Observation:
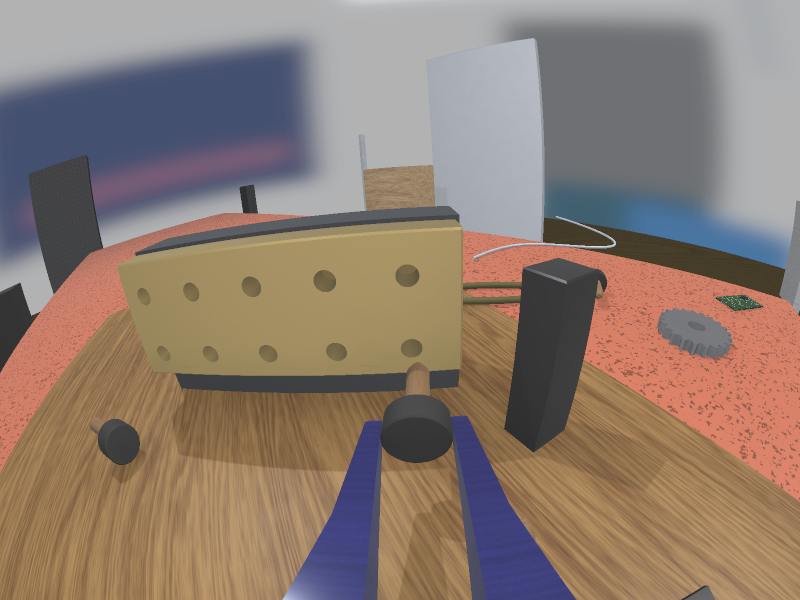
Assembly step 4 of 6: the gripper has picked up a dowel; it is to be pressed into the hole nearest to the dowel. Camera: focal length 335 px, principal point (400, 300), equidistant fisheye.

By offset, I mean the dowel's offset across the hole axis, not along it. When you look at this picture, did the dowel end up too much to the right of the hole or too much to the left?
right
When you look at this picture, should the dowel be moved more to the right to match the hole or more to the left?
left
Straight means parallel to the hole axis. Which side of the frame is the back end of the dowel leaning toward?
Left
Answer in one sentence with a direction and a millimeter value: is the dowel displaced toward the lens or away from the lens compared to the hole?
It is displaced 2 mm away from the lens.
